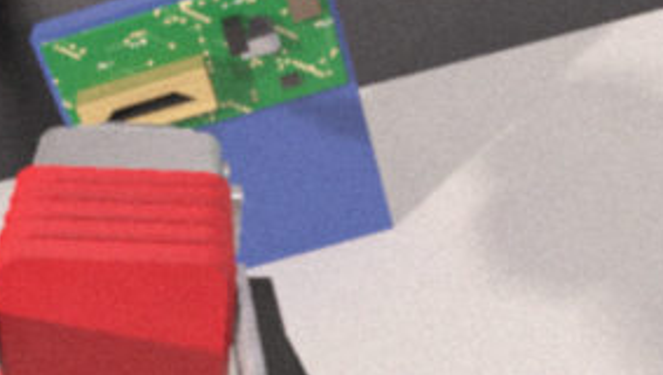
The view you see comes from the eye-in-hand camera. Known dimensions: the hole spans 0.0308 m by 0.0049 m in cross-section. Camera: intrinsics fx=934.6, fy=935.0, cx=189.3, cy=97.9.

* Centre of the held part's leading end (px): [136, 130]
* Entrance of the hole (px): [146, 107]
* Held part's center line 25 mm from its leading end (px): [130, 180]
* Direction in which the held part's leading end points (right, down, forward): [0.00, -0.45, 0.90]
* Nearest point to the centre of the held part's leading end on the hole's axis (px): [146, 157]
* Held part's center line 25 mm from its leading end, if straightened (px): [135, 178]
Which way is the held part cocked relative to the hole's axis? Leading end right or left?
Right
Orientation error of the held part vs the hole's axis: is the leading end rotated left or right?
Right
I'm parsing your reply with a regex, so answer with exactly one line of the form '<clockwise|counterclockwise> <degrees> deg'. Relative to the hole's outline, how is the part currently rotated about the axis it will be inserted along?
clockwise 20 deg
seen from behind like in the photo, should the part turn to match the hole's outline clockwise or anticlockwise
anticlockwise
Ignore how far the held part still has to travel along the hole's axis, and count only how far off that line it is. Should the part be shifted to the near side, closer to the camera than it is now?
No
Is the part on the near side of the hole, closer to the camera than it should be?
Yes
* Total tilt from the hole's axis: 3 deg
